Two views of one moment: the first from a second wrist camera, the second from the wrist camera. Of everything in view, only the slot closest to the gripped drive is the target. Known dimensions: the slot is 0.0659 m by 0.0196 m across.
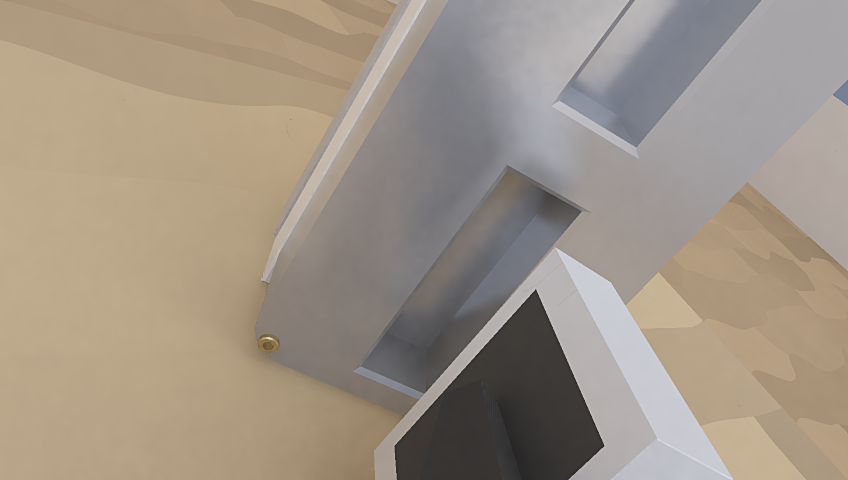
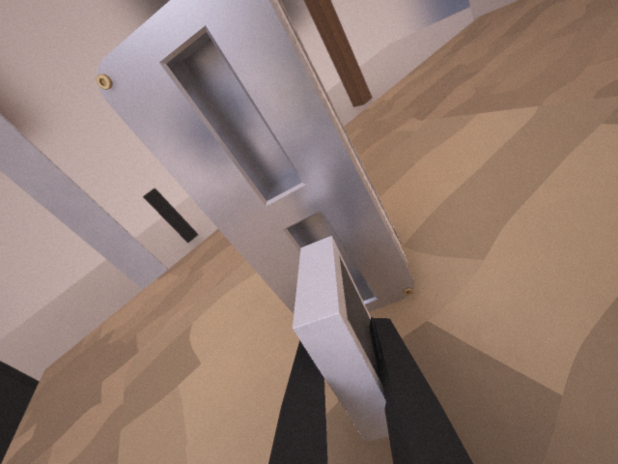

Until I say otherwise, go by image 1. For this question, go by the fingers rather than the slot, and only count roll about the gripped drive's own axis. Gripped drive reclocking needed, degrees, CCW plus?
-24°

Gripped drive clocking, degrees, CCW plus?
+24°

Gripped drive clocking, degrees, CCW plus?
+24°

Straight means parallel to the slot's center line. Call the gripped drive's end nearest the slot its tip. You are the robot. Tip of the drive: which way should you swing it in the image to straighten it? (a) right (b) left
a

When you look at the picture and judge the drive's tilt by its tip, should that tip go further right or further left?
The tip should go further right.

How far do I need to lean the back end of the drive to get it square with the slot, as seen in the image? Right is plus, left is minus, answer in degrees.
-6°

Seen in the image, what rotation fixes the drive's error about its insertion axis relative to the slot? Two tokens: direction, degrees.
anticlockwise 5

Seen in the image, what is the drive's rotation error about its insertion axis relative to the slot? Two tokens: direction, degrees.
clockwise 5

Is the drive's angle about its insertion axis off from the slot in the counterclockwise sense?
No.

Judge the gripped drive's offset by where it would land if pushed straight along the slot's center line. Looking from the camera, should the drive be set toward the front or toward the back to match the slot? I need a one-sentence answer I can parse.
It should be set toward the front.

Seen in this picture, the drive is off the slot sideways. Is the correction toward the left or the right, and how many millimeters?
Toward the left, 3.7 mm

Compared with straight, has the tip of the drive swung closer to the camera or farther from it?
farther

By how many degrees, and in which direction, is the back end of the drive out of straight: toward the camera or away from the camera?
4°, toward the camera

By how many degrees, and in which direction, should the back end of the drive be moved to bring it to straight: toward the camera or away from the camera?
4°, away from the camera
